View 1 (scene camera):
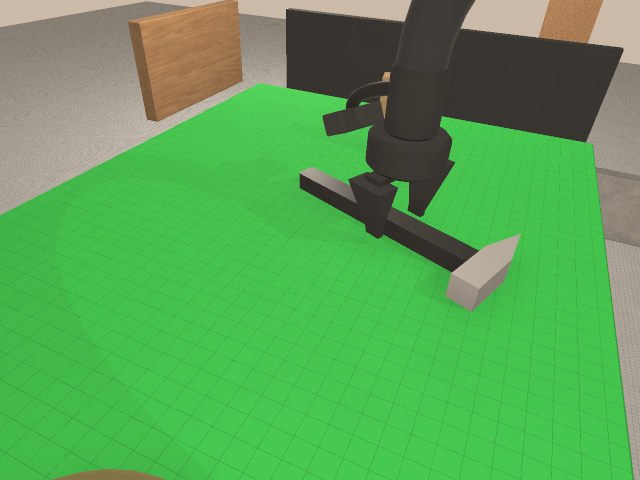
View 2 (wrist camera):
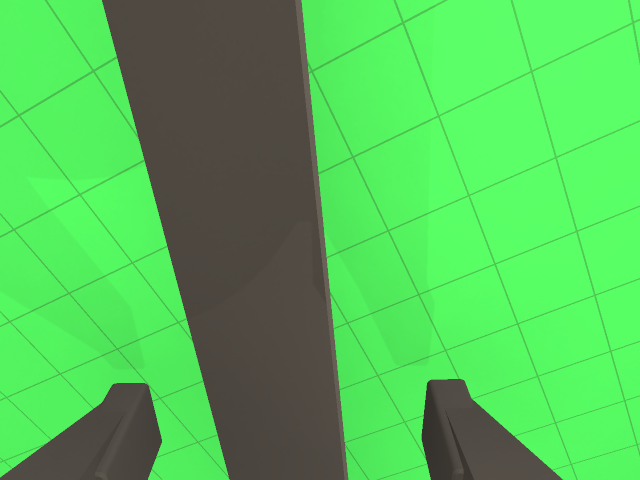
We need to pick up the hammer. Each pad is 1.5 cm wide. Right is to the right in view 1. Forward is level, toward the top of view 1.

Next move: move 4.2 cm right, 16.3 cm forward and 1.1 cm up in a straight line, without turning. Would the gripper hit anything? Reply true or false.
true
